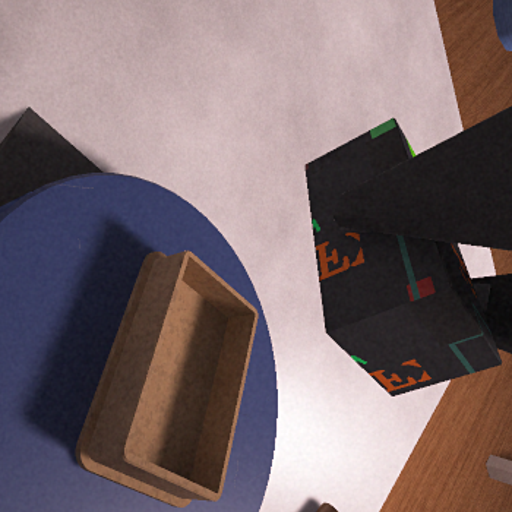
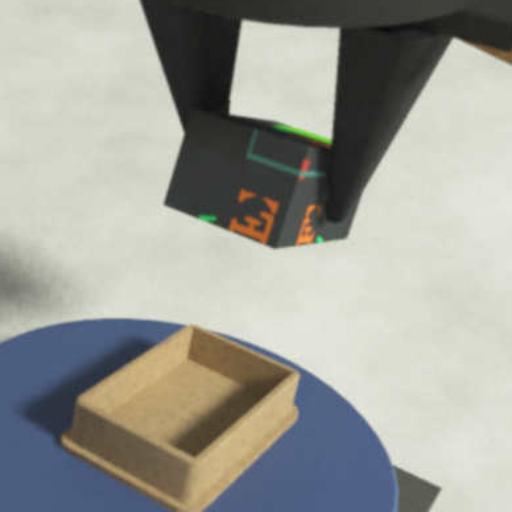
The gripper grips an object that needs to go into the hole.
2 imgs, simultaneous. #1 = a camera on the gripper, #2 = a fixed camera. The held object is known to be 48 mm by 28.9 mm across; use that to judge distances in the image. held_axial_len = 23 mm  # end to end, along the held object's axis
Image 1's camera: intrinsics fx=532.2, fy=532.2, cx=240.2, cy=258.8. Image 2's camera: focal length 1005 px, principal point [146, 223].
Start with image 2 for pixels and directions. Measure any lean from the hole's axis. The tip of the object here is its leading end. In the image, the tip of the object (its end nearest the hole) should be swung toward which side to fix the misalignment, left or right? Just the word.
right
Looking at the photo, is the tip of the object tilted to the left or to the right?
To the left.
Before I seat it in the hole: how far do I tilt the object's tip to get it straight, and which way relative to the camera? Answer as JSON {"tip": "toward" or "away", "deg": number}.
{"tip": "away", "deg": 13}
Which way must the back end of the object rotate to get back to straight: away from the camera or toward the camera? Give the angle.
Toward the camera, 13°
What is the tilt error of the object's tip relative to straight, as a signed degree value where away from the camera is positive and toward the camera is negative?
-13°
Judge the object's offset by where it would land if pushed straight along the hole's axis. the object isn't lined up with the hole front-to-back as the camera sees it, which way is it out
back, away from the camera
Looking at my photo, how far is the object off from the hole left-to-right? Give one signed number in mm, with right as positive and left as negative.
+7.5 mm
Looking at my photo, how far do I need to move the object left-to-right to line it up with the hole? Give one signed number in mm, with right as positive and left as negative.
-7.5 mm
